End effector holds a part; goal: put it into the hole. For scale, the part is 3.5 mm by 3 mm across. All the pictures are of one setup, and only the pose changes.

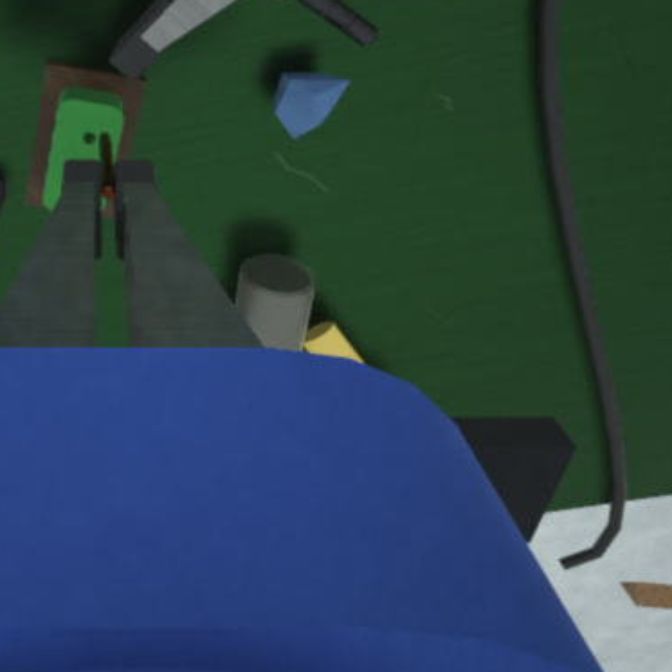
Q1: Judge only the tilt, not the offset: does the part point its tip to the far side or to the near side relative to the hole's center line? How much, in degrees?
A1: 2 degrees to the far side
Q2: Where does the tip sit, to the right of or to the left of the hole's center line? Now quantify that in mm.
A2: 4.4 mm right
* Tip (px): (104, 136)
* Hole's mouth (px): (89, 138)

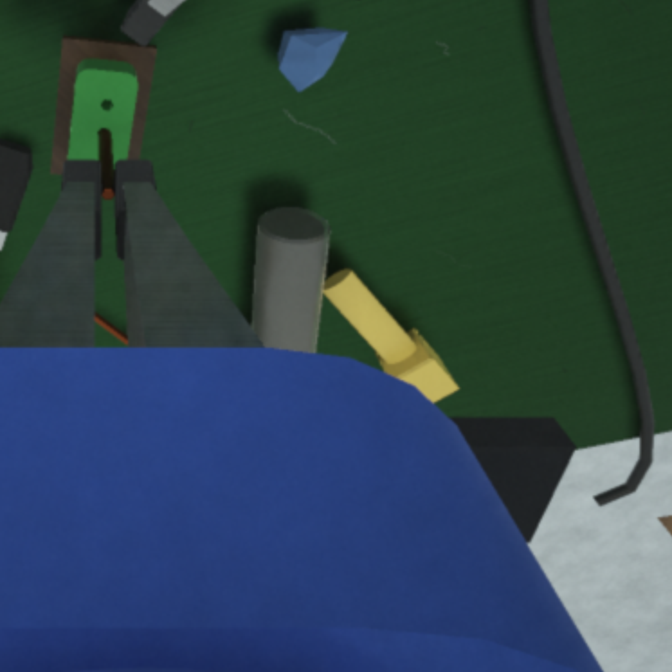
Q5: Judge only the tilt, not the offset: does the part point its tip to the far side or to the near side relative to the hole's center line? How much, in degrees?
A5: 0 degrees
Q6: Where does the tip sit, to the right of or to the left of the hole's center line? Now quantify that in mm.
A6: 0.8 mm left
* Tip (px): (105, 133)
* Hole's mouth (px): (107, 105)

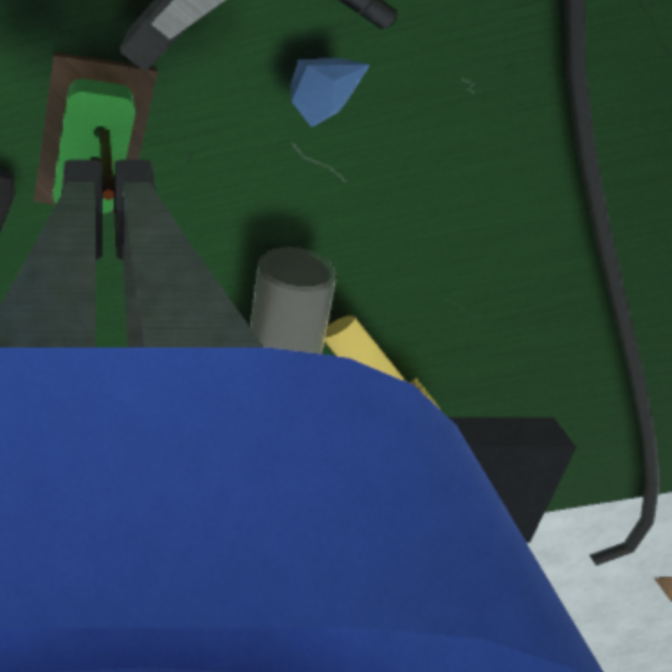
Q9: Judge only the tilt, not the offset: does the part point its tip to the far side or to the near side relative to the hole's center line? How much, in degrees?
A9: 0 degrees
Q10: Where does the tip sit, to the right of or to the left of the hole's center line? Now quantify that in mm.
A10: 1.3 mm right
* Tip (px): (104, 133)
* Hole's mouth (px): (100, 132)

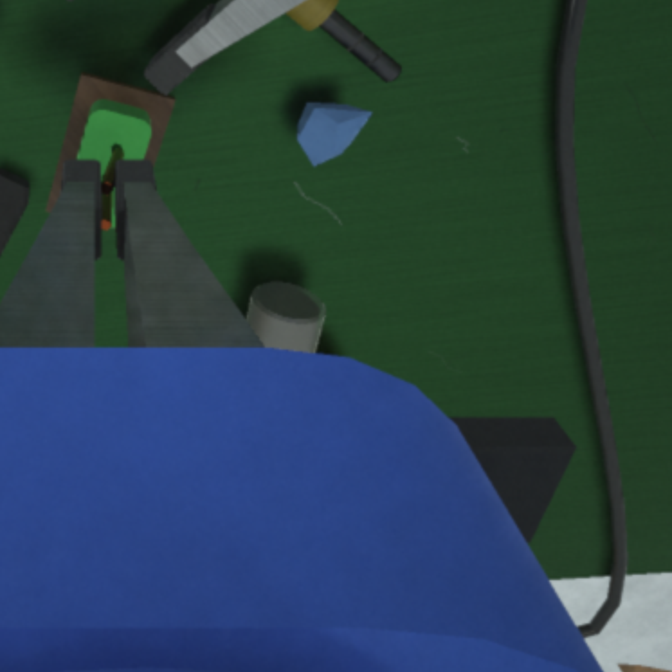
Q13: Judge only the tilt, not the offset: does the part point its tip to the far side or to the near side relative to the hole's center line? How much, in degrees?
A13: 7 degrees to the far side
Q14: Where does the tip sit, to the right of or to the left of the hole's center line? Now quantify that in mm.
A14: 0.7 mm right
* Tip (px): (118, 152)
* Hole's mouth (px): (116, 149)

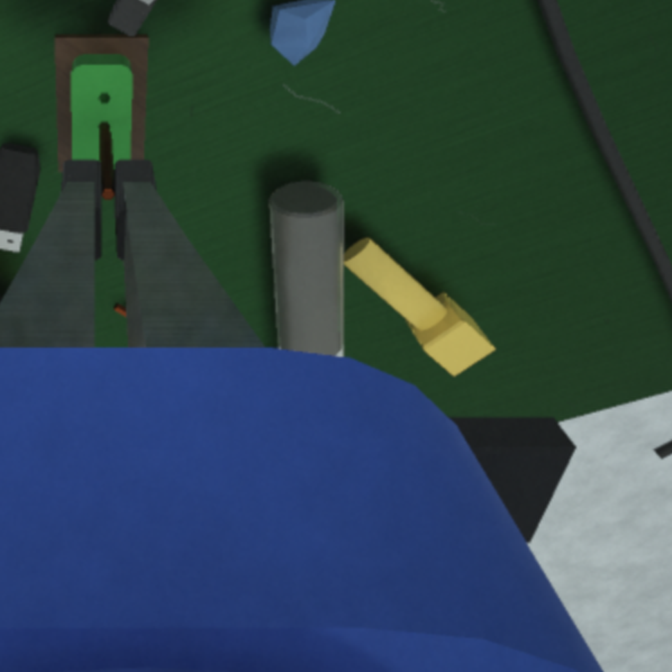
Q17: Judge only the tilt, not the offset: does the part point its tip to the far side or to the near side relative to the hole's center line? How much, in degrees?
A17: 0 degrees
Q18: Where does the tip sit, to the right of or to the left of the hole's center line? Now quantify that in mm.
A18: 0.0 mm
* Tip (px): (105, 133)
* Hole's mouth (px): (104, 98)
